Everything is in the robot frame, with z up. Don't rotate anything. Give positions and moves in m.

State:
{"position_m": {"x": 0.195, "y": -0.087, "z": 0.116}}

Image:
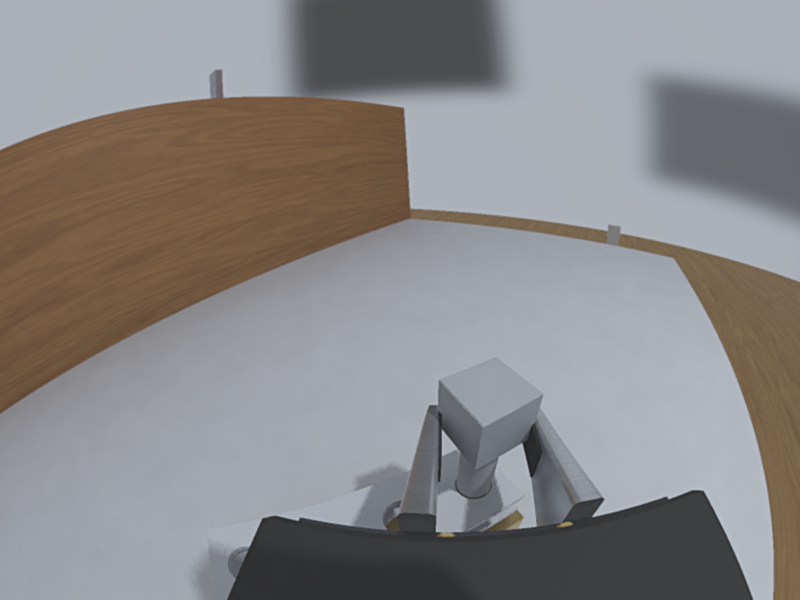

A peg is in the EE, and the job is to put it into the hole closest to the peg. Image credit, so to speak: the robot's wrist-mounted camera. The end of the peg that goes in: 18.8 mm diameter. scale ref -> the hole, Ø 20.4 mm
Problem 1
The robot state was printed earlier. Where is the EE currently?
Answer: {"x": 0.195, "y": -0.087, "z": 0.116}
